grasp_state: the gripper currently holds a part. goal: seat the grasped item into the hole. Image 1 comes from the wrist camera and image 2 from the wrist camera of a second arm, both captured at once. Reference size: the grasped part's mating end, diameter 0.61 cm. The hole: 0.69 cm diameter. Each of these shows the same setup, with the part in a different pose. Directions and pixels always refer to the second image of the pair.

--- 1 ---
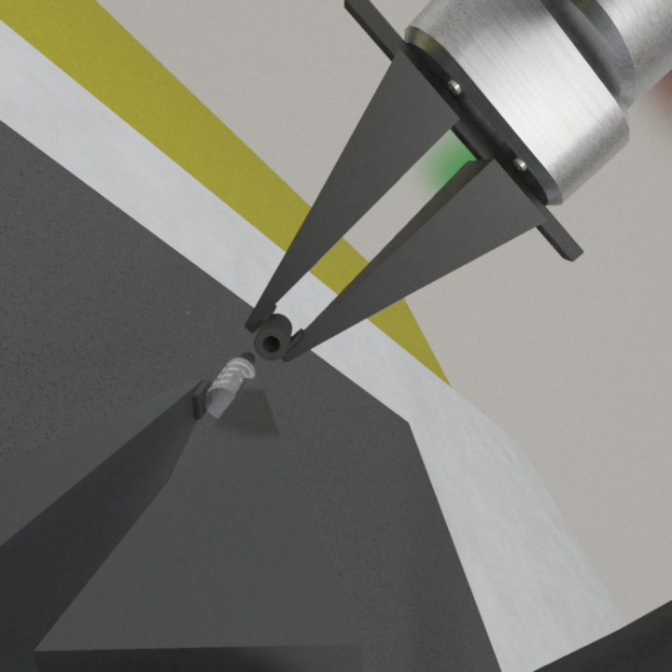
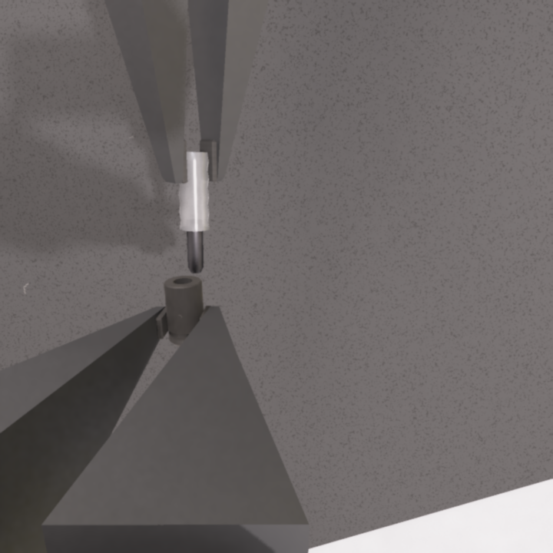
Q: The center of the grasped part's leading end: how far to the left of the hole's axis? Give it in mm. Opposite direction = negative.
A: -5.1

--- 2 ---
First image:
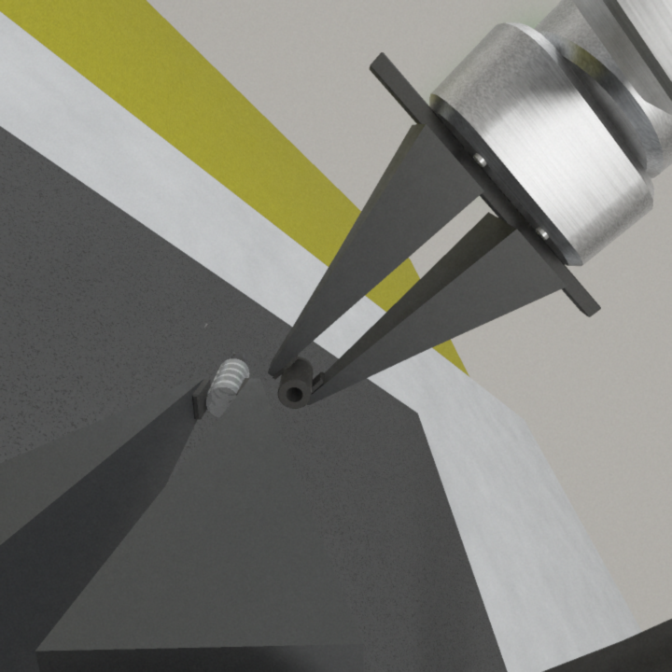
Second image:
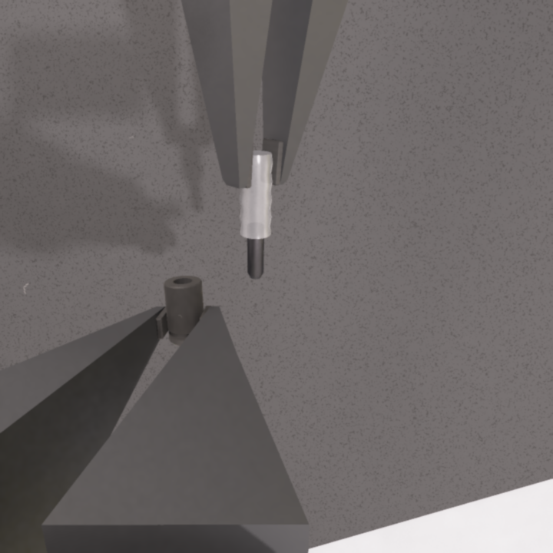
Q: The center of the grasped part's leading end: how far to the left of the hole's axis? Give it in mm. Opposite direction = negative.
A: -26.6
